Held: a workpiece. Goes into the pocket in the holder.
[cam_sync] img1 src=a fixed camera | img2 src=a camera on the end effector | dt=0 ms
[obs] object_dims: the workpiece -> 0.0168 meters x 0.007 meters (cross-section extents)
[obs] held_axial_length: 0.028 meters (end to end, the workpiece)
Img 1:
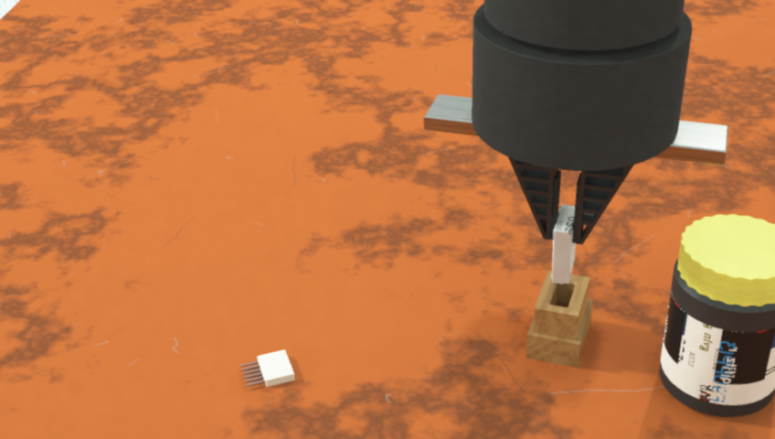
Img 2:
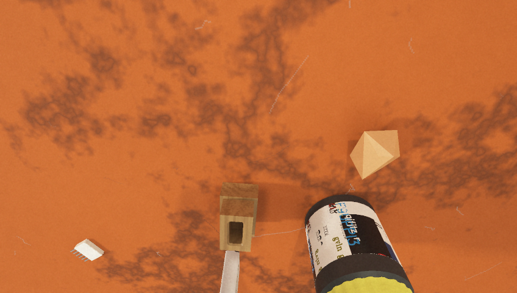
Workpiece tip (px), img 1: (563, 270)
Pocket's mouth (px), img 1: (562, 292)
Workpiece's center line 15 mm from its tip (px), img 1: (564, 242)
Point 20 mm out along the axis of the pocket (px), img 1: (565, 253)
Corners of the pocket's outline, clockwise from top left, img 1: (557, 279), (575, 282), (567, 306), (549, 303)
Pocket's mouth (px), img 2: (235, 234)
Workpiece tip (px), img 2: (233, 259)
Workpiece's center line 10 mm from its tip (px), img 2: (230, 278)
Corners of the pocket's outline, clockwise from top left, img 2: (229, 222), (243, 223), (242, 245), (228, 244)
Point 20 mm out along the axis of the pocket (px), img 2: (231, 266)
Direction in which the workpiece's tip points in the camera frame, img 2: [0.04, -0.59, 0.81]
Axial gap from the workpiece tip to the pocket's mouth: 13.4 mm
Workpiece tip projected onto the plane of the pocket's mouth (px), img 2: (235, 238)
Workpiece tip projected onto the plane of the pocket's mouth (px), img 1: (561, 297)
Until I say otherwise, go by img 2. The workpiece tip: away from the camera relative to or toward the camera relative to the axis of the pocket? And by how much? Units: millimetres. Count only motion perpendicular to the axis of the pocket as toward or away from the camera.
3.2 mm away
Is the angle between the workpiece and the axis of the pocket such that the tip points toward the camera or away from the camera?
Toward
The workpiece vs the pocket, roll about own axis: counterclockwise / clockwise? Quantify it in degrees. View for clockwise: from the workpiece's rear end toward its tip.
2° counterclockwise
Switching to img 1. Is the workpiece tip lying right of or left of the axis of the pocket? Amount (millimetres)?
0.5 mm left
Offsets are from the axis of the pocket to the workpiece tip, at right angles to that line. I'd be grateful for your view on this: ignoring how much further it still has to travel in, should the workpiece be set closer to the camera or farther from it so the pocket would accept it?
farther
